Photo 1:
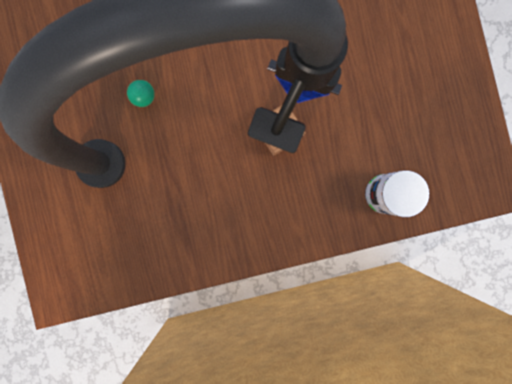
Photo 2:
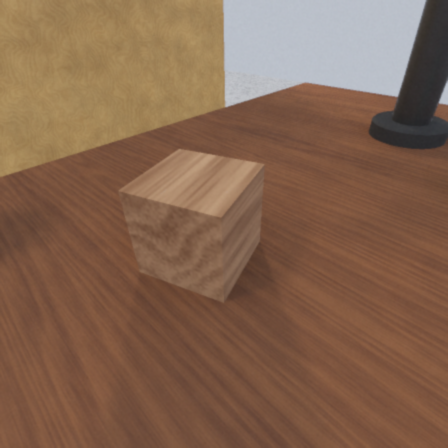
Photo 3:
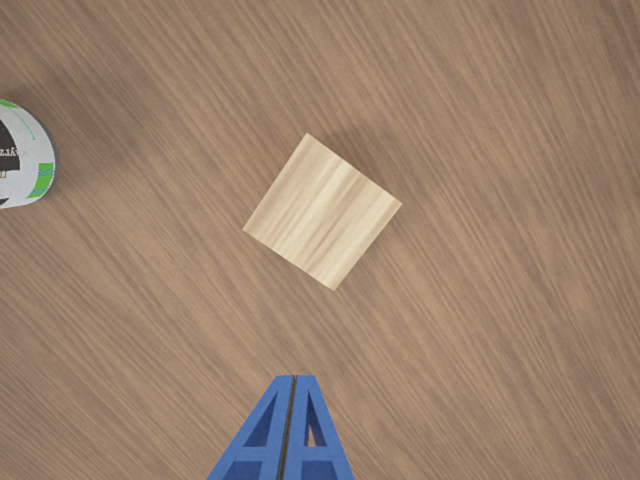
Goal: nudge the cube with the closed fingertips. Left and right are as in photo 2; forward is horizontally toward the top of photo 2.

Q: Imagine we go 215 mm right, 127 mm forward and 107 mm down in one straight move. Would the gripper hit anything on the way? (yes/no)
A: no
